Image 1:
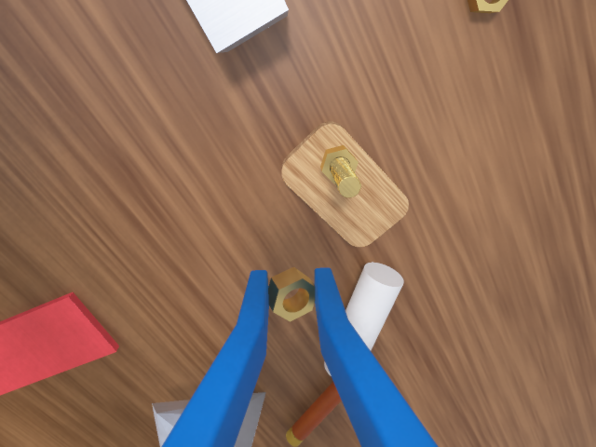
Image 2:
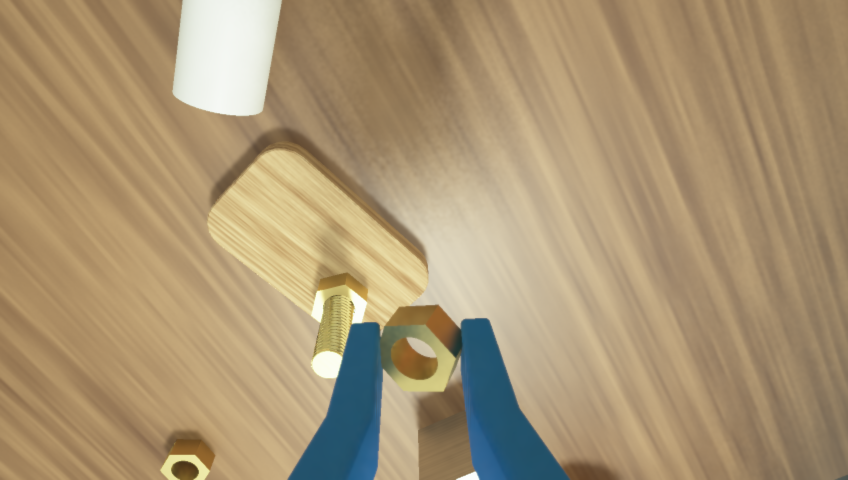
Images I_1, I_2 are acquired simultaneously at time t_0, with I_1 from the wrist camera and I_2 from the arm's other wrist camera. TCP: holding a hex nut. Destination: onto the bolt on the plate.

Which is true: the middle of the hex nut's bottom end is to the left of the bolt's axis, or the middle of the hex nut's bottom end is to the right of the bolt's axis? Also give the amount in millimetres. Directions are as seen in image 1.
32 mm left
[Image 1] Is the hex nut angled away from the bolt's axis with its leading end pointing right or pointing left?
Left
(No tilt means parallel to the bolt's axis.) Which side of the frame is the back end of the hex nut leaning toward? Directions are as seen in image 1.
Right
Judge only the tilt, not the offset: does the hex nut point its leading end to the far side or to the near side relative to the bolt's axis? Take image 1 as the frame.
Near side
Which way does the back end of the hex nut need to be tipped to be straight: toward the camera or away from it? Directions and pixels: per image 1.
The back end needs to be tipped toward the camera.
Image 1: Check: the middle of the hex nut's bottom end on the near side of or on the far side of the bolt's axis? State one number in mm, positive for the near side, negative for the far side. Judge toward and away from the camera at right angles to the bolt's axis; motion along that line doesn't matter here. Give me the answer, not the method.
-23
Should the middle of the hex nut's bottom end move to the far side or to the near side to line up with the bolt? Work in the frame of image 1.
Near side
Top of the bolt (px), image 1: [349, 187]
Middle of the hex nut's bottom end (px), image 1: [287, 287]
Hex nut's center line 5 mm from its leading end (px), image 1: [292, 295]
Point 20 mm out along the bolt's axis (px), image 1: [358, 206]
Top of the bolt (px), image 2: [328, 365]
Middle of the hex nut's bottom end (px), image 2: [428, 337]
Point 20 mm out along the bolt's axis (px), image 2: [319, 413]
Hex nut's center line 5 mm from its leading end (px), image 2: [420, 349]
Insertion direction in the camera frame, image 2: [-0.04, -0.43, 0.90]
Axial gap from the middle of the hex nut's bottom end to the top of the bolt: 30 mm
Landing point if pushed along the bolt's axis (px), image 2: [424, 271]
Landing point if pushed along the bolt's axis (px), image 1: [286, 248]
